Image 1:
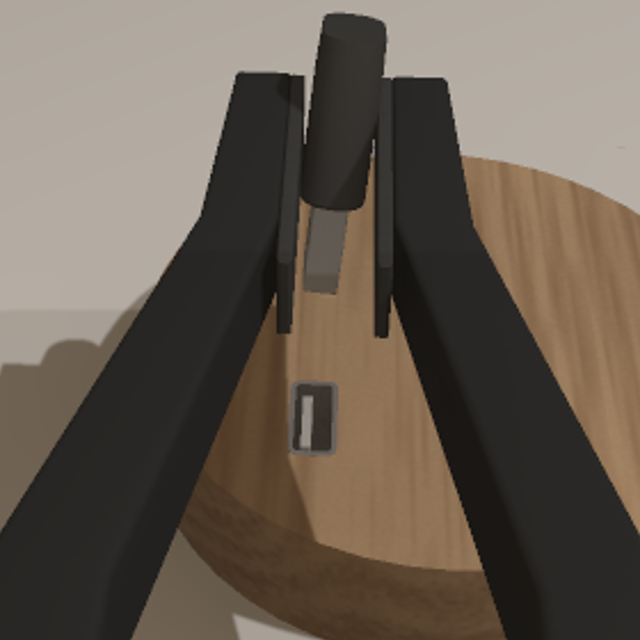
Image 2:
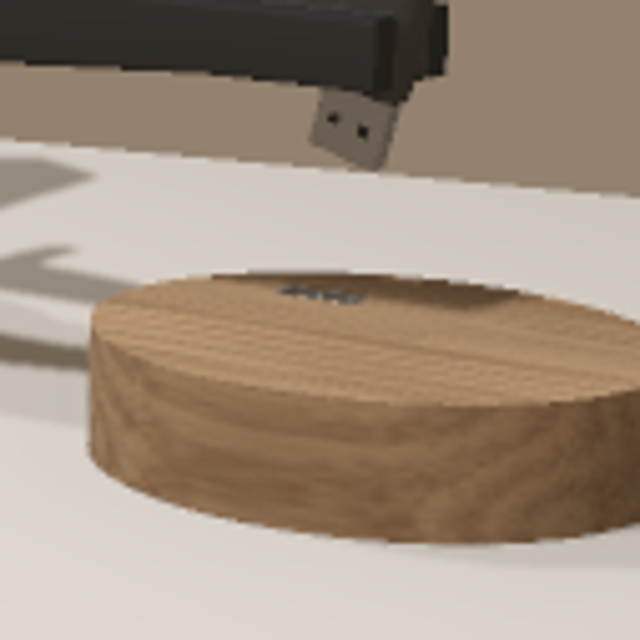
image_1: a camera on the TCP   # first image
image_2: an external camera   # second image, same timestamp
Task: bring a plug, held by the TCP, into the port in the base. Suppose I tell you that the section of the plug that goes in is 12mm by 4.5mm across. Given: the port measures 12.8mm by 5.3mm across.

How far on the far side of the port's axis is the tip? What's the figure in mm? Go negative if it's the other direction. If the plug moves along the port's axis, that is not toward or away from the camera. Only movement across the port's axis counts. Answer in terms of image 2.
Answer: -1.9
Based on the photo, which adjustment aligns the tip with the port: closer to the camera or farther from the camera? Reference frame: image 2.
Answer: Farther
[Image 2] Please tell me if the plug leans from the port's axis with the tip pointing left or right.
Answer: Left
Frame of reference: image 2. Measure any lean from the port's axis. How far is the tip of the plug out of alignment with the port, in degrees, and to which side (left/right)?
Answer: 12.8 degrees, left
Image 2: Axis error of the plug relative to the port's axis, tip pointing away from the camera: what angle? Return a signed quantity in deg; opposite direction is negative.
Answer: 12.7
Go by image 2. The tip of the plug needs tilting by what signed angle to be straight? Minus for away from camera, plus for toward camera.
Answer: +12.7°
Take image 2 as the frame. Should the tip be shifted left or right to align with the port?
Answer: Left
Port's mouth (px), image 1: (313, 417)
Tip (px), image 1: (319, 275)
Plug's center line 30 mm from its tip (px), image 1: (350, 59)
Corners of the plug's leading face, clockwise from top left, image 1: (303, 255), (336, 259), (336, 295), (302, 291)
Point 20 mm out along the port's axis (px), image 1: (316, 311)
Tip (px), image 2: (346, 154)
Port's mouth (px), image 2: (321, 295)
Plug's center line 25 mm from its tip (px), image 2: (385, 11)
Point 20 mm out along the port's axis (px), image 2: (324, 169)
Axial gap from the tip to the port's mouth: 22.9 mm
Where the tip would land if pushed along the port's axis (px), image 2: (342, 299)
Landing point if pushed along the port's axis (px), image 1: (316, 397)
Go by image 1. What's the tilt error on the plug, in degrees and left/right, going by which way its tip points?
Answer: 5.9° left
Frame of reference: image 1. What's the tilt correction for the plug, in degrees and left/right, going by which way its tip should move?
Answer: 5.9° right
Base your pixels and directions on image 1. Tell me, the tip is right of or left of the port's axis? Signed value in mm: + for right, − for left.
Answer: 0.4
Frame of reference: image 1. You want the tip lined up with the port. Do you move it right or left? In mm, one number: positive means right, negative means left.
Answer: -0.4
